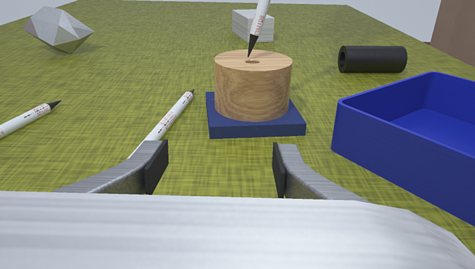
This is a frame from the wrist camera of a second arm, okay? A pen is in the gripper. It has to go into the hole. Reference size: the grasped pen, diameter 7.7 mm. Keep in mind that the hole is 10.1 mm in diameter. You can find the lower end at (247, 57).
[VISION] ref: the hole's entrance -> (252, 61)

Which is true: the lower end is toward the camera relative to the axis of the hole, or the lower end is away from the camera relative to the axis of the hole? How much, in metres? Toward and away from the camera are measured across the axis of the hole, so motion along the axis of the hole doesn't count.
Unclear from this view: probably between 0.003 m toward and 0.009 m away. I'd look again from closer, or from another side.
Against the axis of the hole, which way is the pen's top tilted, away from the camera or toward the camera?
away
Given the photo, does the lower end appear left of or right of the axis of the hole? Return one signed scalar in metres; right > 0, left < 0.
-0.003
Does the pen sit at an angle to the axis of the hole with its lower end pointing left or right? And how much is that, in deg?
left, 15°
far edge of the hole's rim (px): (252, 59)
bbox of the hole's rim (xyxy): [245, 59, 259, 63]
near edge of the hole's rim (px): (252, 63)
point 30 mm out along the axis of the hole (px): (254, 17)
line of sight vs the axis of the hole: 74°
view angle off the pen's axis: 82°
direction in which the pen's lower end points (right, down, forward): [-0.28, 0.90, 0.35]
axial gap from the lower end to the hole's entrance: 0.002 m
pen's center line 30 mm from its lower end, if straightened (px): (249, 13)
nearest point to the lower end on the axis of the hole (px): (252, 58)
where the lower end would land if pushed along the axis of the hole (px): (247, 59)
